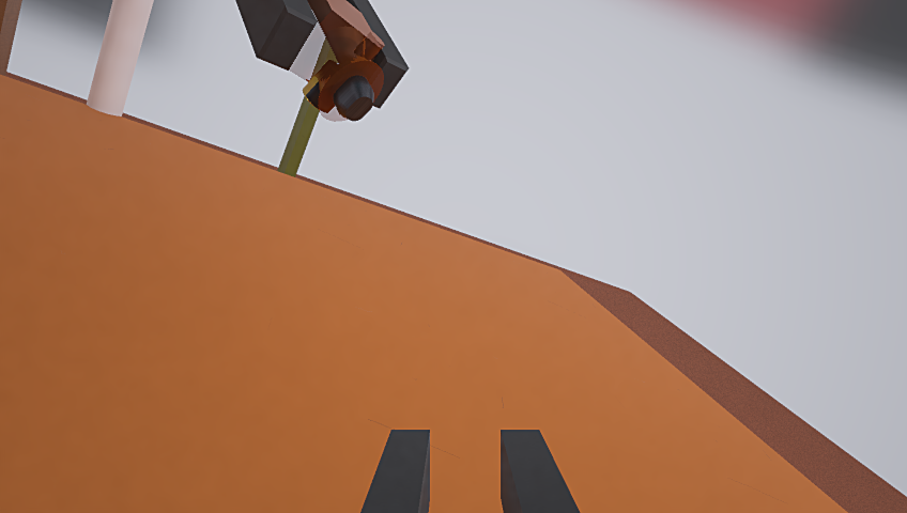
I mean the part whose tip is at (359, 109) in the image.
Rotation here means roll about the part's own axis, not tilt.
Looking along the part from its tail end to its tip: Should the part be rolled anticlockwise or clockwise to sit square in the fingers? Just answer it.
Clockwise

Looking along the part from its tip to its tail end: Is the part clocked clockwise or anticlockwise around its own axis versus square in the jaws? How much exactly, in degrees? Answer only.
Clockwise, 10 degrees
